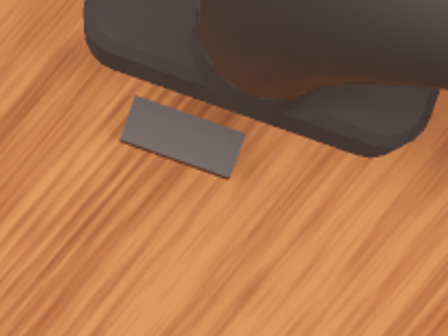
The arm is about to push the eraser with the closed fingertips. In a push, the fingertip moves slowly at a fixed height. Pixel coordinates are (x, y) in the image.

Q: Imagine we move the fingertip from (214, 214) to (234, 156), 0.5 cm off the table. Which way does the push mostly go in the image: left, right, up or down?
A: up

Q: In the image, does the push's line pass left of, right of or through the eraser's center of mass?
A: Right of it

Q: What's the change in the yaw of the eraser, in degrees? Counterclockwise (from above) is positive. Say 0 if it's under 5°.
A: 30
